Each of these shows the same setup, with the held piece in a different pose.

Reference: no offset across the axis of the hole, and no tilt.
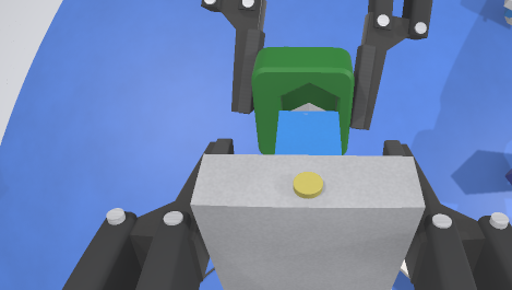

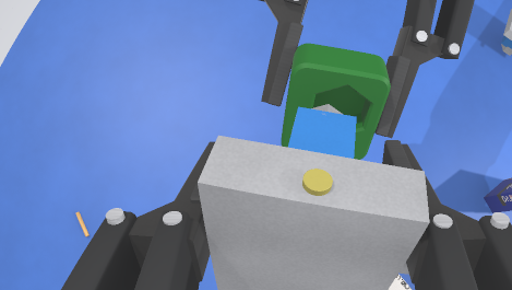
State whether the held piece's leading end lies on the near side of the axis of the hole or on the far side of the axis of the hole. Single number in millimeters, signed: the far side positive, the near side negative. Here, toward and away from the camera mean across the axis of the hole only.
-1.6
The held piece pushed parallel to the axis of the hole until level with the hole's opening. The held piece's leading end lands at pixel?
(324, 109)

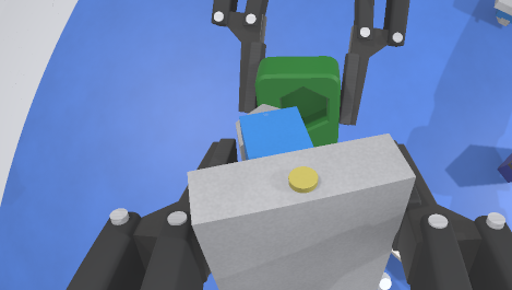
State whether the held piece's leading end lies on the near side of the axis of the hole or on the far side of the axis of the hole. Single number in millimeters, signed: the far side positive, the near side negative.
-15.4
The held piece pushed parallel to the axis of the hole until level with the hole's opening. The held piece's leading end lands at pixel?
(272, 79)

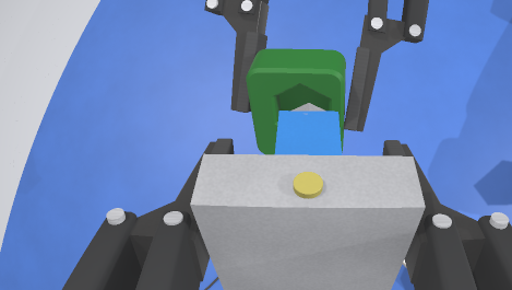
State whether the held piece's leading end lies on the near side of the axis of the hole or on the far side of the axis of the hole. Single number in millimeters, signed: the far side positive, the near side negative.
-3.2
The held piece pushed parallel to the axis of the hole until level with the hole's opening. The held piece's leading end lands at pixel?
(312, 107)
